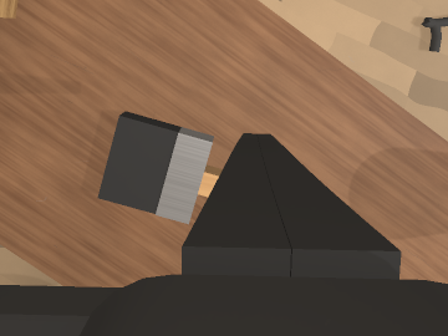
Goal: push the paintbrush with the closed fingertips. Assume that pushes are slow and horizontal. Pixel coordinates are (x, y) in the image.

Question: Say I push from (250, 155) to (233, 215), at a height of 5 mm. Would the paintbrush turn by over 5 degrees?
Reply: Yes
